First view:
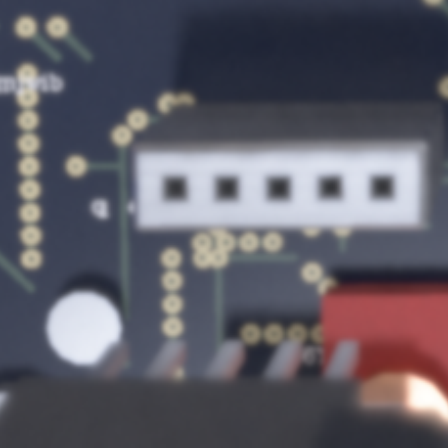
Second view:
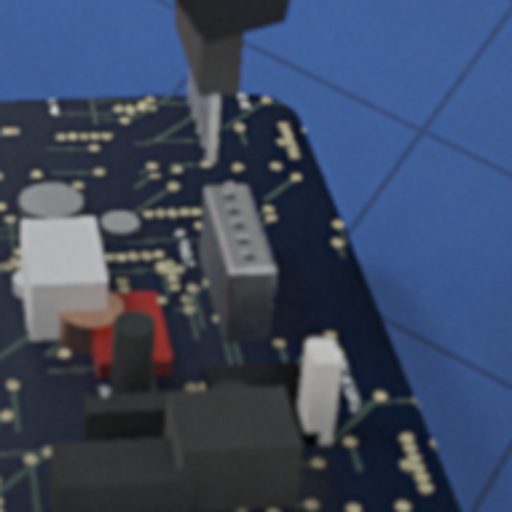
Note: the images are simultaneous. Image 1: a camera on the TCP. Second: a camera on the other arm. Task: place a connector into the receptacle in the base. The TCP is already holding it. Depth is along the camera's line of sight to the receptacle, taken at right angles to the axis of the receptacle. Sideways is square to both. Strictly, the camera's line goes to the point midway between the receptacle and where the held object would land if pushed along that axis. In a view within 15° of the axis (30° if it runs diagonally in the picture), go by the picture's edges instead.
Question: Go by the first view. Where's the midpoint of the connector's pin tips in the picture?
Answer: (234, 350)
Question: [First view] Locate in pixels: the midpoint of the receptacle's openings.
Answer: (278, 188)
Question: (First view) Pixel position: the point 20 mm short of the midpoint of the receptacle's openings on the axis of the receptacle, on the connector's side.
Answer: (182, 338)
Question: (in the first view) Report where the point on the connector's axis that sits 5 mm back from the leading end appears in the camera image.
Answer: (207, 395)
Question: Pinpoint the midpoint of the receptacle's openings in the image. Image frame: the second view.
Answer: (239, 224)
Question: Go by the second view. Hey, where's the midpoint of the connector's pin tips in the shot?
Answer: (201, 131)
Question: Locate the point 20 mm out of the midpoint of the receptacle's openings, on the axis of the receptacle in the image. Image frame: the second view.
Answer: (256, 32)
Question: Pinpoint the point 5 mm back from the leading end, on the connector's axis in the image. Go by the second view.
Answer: (204, 81)
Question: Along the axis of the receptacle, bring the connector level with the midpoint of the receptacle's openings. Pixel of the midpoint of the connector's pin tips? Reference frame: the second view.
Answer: (194, 226)
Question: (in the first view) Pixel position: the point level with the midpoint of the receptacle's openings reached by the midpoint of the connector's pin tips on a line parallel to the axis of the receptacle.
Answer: (277, 272)
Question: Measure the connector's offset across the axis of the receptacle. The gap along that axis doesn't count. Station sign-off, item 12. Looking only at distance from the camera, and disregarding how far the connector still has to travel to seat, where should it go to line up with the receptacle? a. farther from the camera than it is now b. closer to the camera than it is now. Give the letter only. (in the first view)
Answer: b
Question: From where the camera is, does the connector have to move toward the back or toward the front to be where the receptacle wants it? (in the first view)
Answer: front
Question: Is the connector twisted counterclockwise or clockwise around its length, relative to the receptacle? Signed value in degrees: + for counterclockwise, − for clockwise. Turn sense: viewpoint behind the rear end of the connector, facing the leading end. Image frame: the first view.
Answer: 0.0
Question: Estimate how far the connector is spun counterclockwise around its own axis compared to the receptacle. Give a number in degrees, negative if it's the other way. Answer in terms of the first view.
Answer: 0.0
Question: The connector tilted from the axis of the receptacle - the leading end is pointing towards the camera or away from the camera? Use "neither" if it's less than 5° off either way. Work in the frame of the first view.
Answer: neither
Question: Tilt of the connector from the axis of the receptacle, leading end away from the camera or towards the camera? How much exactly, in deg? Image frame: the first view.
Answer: Towards, 0.7°
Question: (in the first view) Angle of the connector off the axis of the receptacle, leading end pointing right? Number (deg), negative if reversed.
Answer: +0.7
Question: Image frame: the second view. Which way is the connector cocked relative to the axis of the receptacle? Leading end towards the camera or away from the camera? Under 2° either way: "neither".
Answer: neither
